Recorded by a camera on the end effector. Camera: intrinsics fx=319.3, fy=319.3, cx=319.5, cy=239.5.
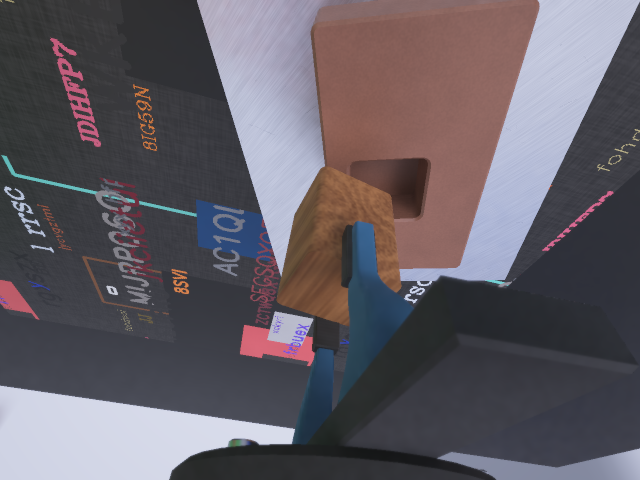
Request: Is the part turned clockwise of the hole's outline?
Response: Yes.
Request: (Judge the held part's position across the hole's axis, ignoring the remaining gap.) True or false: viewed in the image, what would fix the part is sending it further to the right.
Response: True
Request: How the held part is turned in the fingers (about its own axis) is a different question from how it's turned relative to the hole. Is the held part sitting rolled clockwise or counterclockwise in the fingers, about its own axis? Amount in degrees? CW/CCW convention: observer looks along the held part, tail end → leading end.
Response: Clockwise, 13°
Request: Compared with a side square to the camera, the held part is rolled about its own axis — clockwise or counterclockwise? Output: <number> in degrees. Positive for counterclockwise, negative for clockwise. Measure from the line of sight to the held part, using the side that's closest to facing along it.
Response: -25
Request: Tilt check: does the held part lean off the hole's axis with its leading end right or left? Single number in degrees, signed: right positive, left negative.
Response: 1
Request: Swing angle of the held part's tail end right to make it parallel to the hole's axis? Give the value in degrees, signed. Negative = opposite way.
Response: 1
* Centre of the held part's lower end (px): (340, 208)
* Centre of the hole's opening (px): (386, 193)
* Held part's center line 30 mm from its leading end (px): (337, 269)
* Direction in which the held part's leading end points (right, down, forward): [0.09, -0.72, 0.69]
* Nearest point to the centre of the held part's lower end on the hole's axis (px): (388, 209)
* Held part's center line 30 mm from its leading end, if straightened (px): (338, 268)
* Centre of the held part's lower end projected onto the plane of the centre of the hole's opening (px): (341, 192)
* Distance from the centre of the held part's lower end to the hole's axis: 18.3 mm
